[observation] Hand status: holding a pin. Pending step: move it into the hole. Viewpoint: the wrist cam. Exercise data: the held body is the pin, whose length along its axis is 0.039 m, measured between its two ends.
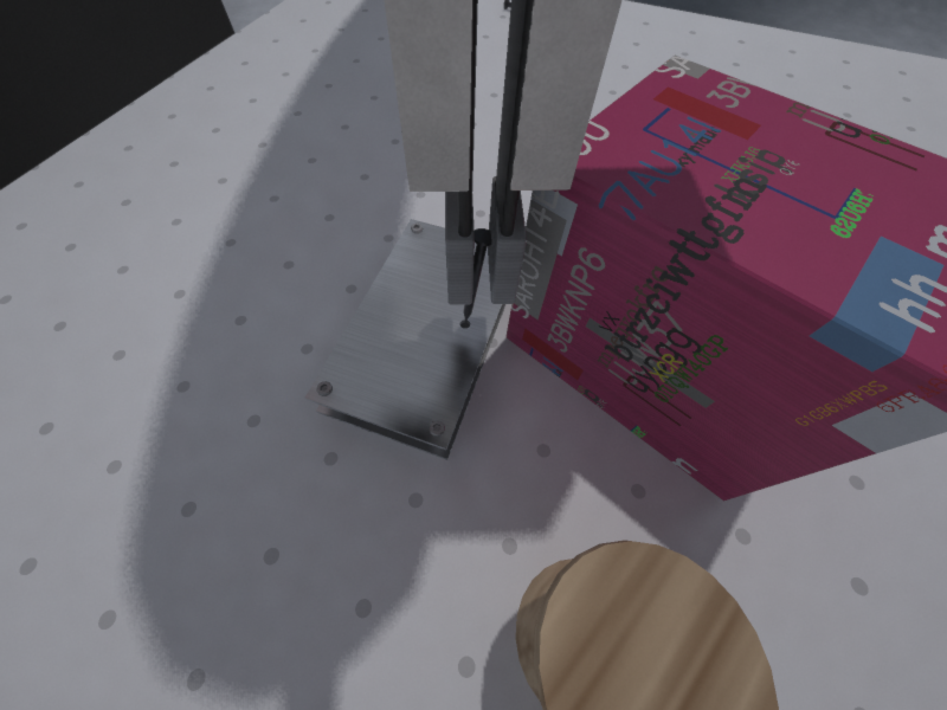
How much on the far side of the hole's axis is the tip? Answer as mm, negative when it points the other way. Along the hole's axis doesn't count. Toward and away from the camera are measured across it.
-4.7
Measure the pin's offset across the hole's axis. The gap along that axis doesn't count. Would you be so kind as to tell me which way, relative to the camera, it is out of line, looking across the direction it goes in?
Toward the camera
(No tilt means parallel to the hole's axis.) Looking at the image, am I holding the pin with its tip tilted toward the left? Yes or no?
Yes
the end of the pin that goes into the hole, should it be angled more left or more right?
right
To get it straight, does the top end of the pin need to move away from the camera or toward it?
Toward
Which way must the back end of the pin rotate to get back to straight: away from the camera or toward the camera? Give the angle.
Toward the camera, 9°
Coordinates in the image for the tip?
(465, 320)
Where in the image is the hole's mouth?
(465, 324)
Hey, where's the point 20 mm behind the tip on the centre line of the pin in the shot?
(474, 282)
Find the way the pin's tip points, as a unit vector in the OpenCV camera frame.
[-0.13, 0.61, 0.78]
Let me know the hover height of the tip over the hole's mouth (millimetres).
9.6 mm
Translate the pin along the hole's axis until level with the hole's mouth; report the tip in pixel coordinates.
(465, 333)
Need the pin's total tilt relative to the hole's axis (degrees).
11 deg
